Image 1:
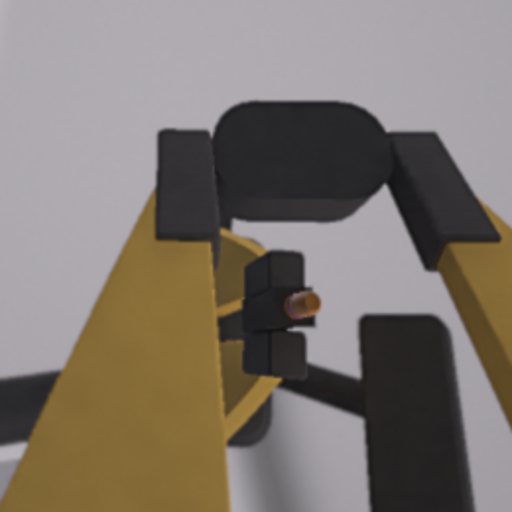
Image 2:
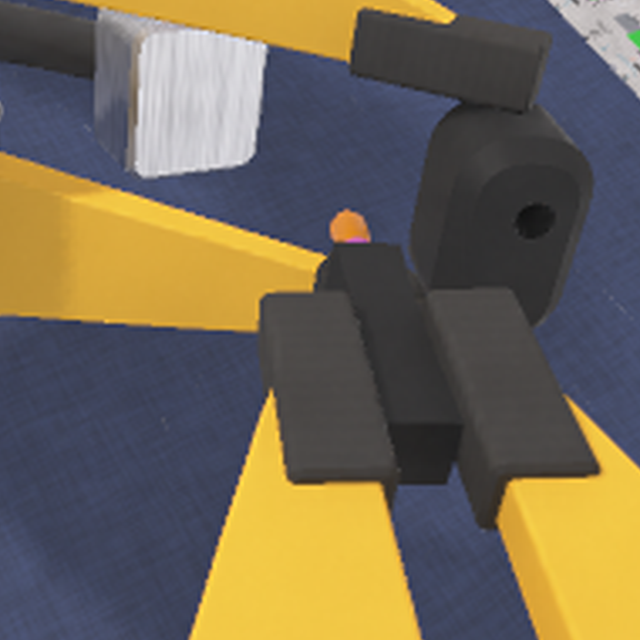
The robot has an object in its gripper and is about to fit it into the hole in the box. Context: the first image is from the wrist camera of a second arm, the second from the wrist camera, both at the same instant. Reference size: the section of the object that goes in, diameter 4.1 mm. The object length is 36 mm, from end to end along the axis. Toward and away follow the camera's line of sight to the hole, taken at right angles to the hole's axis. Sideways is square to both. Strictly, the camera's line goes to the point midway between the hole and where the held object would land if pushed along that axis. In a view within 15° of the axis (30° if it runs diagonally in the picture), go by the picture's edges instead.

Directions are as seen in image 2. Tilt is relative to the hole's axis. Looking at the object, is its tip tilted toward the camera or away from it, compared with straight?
toward
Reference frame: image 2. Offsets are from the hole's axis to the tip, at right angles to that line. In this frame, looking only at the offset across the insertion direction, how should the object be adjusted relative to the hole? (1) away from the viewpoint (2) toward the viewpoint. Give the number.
1
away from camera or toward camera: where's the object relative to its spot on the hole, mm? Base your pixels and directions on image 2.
toward camera, 11.4 mm
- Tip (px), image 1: (313, 301)
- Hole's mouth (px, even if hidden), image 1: (306, 174)
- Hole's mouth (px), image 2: (534, 222)
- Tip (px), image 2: (345, 220)
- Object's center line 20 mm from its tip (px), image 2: (378, 331)
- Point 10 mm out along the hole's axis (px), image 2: (562, 264)
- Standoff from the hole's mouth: 1.0 mm
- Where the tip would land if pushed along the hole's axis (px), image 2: (344, 216)
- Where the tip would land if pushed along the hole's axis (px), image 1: (314, 301)
